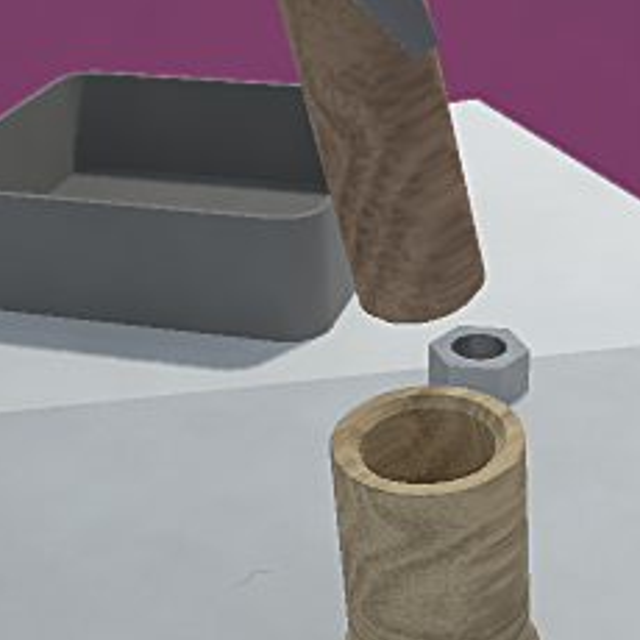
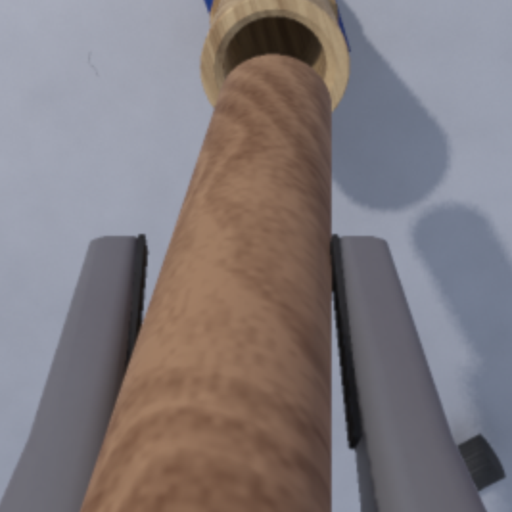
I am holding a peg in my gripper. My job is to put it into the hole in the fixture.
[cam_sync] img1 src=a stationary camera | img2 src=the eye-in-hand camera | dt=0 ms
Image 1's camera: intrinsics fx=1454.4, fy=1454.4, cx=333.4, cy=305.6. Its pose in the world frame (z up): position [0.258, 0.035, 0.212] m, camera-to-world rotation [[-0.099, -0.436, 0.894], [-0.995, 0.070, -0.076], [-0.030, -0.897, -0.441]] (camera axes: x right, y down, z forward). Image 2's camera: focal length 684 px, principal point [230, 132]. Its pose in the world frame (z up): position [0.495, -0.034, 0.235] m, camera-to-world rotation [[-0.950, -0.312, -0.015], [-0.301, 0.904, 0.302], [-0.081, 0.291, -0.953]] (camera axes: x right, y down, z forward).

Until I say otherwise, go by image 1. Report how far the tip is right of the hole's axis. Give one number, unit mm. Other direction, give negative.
1.2
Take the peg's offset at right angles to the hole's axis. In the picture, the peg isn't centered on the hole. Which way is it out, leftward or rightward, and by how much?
Rightward, 1.2 mm
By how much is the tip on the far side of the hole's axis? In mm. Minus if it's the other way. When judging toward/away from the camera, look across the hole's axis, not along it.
0.6
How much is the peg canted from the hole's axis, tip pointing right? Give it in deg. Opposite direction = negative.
8.9
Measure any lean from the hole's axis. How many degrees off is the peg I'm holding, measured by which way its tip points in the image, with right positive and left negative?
8.9°
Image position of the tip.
[424, 296]
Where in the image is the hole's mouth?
[426, 436]
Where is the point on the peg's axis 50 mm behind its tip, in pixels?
[358, 28]
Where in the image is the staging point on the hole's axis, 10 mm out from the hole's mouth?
[423, 391]
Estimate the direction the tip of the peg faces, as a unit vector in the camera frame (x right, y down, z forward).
[0.24, 0.86, 0.46]
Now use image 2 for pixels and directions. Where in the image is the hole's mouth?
[274, 69]
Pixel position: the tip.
[275, 103]
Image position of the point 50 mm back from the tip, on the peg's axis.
[248, 263]
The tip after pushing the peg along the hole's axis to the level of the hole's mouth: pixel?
[274, 64]
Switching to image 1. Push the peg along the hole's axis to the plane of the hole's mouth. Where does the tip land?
[433, 434]
